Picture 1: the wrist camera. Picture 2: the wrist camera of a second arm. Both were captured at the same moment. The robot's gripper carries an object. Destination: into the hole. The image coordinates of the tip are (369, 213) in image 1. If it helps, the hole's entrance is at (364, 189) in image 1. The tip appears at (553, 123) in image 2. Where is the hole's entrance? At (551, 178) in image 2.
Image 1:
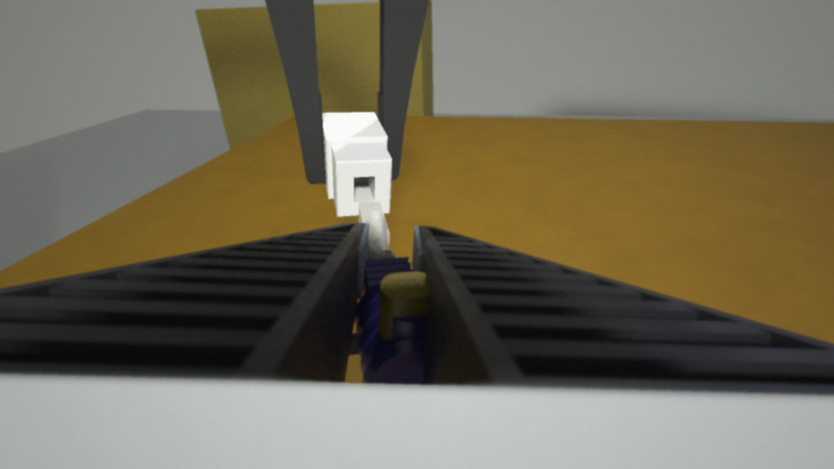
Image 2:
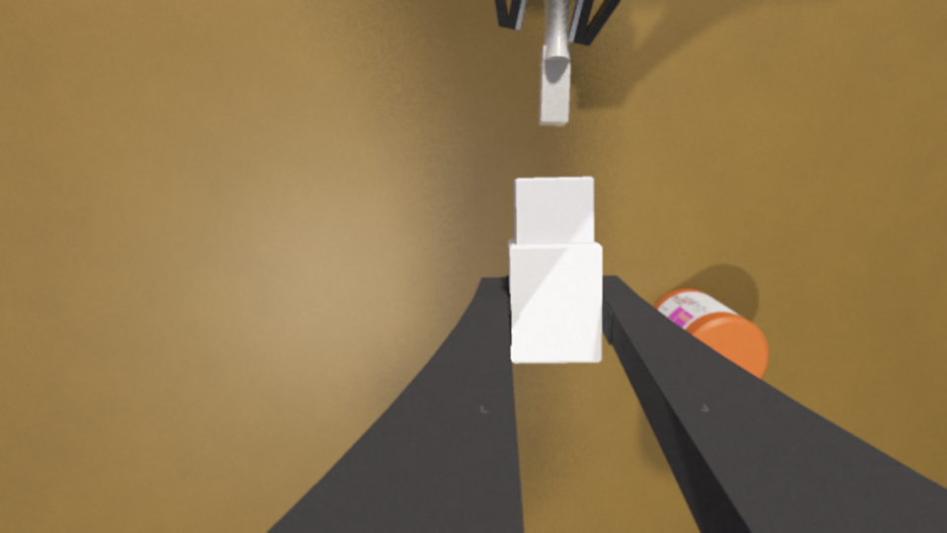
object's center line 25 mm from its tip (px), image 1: (382, 271)
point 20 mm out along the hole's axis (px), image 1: (376, 225)
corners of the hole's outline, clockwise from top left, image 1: (353, 177), (375, 176), (374, 201), (353, 202)
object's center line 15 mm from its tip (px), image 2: (555, 53)
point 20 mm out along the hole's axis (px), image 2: (550, 85)
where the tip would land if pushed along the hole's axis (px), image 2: (553, 178)
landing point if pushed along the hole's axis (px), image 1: (362, 193)

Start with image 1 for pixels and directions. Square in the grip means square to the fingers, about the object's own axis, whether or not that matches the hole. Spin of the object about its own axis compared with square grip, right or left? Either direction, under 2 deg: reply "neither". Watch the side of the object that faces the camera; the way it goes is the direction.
neither

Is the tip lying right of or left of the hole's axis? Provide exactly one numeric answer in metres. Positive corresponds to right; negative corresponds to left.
-0.0009

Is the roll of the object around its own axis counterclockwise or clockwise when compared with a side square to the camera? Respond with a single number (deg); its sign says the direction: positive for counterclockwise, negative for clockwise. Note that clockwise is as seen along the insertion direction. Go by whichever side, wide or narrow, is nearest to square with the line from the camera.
-12.2

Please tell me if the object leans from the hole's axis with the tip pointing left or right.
right

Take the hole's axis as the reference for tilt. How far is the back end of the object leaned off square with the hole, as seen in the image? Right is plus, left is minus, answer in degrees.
-2.3°

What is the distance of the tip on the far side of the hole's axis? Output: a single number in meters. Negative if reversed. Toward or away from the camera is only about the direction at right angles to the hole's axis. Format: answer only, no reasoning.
0.0010

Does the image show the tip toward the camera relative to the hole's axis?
no

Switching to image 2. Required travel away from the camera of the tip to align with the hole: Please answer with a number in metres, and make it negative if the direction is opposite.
-0.0012

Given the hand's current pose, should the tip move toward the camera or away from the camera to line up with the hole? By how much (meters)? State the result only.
0.0012 m toward
